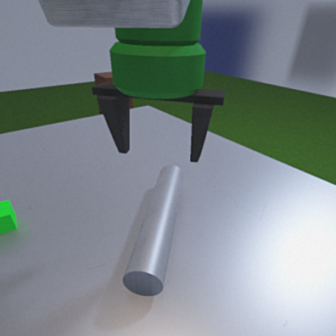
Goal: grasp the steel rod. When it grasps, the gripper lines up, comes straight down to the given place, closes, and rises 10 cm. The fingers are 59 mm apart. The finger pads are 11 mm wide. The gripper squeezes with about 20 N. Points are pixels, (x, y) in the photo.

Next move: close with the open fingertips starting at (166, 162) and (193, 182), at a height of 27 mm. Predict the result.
It slips out of the fingers as they lift.
